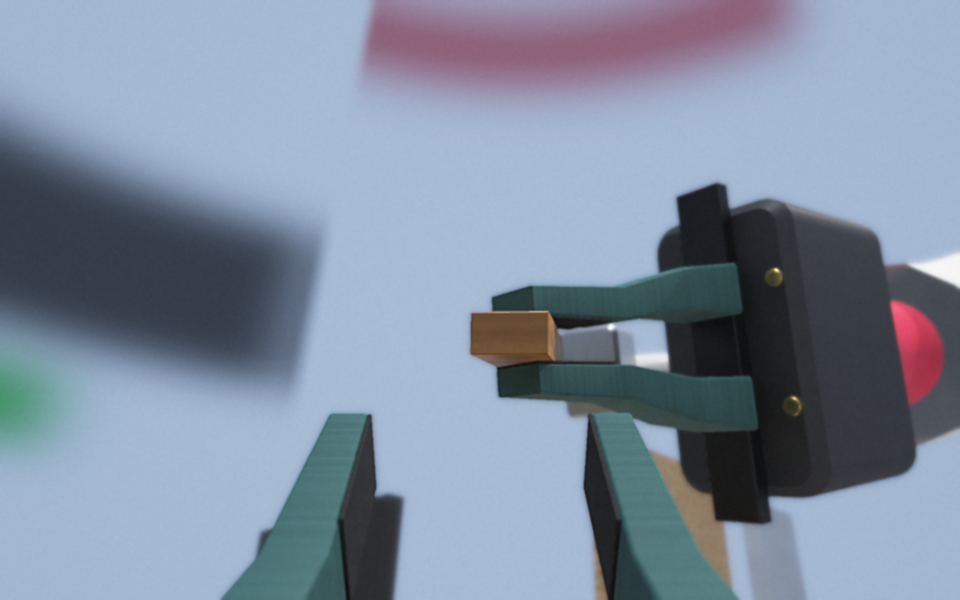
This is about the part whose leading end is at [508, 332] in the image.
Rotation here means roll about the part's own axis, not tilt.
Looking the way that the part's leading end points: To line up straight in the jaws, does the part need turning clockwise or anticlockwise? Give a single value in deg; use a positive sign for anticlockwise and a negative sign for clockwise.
-4.6
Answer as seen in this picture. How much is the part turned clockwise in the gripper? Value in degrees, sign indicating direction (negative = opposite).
4.6
